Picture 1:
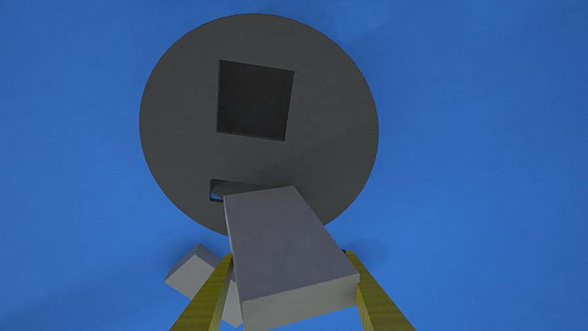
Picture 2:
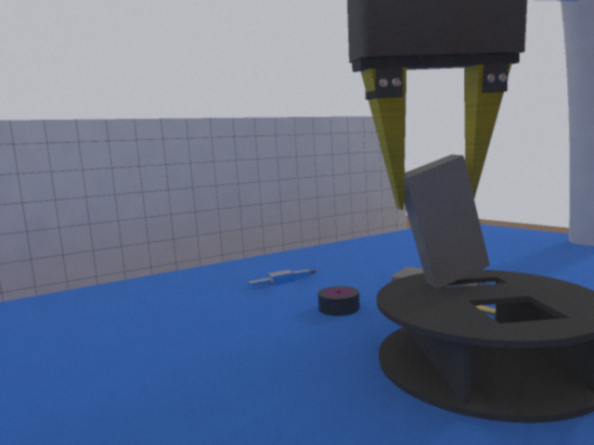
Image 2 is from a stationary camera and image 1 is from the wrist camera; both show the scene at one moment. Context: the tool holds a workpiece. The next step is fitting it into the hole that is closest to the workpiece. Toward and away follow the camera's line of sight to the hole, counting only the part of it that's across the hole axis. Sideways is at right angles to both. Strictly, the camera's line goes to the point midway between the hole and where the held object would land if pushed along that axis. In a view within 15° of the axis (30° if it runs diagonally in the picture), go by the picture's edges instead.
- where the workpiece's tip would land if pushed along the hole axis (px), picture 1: (261, 196)
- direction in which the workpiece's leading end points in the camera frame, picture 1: [-0.29, -0.33, 0.90]
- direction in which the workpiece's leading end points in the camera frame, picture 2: [0.32, 0.91, 0.25]
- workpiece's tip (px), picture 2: (457, 274)
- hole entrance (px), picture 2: (472, 281)
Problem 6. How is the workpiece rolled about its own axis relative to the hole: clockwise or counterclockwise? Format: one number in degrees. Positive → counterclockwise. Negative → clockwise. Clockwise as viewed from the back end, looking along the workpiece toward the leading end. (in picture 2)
9
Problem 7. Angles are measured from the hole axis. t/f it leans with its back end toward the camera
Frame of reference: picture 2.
true
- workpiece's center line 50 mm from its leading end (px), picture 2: (440, 207)
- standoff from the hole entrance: 6.4 mm
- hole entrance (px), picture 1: (245, 194)
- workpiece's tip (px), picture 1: (260, 201)
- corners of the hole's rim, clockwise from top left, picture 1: (210, 178), (281, 187), (278, 209), (209, 201)
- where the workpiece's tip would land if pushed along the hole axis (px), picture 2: (458, 283)
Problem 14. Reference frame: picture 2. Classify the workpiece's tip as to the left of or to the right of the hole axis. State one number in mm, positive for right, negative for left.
-9.1
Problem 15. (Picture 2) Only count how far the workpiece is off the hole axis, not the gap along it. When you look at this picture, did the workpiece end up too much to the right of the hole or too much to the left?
left
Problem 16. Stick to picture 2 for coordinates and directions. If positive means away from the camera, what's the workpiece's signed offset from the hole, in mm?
-4.0 mm
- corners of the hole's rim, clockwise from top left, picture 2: (437, 281), (496, 276), (507, 282), (446, 287)
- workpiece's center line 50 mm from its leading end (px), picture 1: (282, 252)
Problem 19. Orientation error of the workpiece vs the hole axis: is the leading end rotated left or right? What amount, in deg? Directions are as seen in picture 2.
right, 12°
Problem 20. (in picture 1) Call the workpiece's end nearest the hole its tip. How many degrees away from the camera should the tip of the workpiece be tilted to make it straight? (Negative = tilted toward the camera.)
-8°
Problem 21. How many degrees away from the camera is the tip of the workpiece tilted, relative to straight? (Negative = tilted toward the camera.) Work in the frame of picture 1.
8°
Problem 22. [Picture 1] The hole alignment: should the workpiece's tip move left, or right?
left
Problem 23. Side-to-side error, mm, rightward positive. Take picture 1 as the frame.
9.9 mm
